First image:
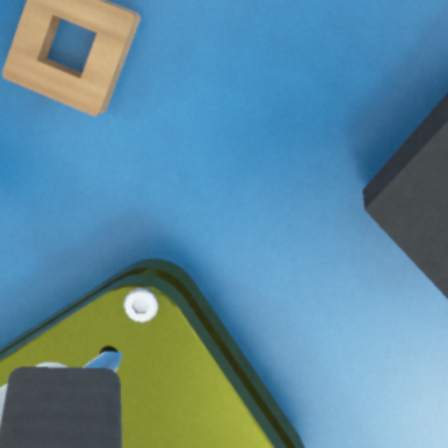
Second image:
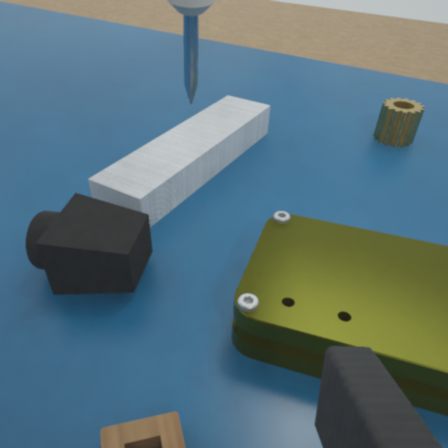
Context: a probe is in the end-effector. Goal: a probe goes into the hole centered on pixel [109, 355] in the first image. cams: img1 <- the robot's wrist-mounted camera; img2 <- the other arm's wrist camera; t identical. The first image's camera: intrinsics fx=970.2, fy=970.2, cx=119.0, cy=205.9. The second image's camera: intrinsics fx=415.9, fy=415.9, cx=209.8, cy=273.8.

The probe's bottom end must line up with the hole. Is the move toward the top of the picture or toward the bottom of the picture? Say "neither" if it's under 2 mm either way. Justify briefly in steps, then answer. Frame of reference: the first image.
Leading end at (120, 353), hole at (109, 355)
Gap along the axis ≈ 62.9 mm
Pushed straight in, it lands at (192, 237)
Its miss has a component of 123.9 px toward the top of the picture
Scale that way ≈ 4.94 px/mm
Offset = 123.9 / 4.94 = 25.1 mm
Answer: down
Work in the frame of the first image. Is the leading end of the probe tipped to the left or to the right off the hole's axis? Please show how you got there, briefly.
Leading end at (120, 353)
10 mm back along its center line: (90, 376)
If it were straight, that would be at (102, 383)
The difference has a component of 12.0 px to the left
At about 8.27 px/mm, that's 12.0 / 8.27 = 1.5 mm
Its rear end leans asin(1.5 / 10) = 9° that way, so its leading end points to the right
Answer: right
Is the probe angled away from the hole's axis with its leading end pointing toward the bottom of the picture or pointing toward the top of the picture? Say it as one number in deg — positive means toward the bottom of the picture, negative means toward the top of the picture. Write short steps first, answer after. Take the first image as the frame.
Leading end at (120, 353)
10 mm back along its center line: (90, 376)
If it were straight, that would be at (102, 383)
The difference has a component of 5.8 px toward the top of the picture
At about 7.98 px/mm, that's 5.8 / 7.98 = 0.7 mm
Its rear end leans asin(0.7 / 10) = 4° that way, so its leading end points toward the bottom of the picture
Answer: 4
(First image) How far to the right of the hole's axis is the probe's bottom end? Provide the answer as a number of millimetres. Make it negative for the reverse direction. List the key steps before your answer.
Leading end at (120, 353), hole at (109, 355)
Gap along the axis ≈ 62.9 mm
Pushed straight in, it lands at (192, 237)
Its miss has a component of 82.8 px to the right
Scale that way ≈ 5.08 px/mm
Offset = 82.8 / 5.08 = 16.3 mm
Answer: 16.3
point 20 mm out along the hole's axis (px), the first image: (83, 395)
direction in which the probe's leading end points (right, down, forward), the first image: [0.36, -0.12, 0.93]
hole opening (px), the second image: (288, 302)
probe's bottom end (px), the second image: (191, 103)
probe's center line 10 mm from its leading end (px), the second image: (191, 55)
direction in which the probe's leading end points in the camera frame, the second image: [-0.04, 0.61, 0.79]
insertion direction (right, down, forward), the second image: [-0.01, 0.73, 0.68]
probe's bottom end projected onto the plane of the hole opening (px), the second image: (194, 303)
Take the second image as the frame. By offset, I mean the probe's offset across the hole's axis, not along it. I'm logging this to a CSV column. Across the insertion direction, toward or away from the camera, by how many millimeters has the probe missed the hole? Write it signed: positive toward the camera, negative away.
4.8
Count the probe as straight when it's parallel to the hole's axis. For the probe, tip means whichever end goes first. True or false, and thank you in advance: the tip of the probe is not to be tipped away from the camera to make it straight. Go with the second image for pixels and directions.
True
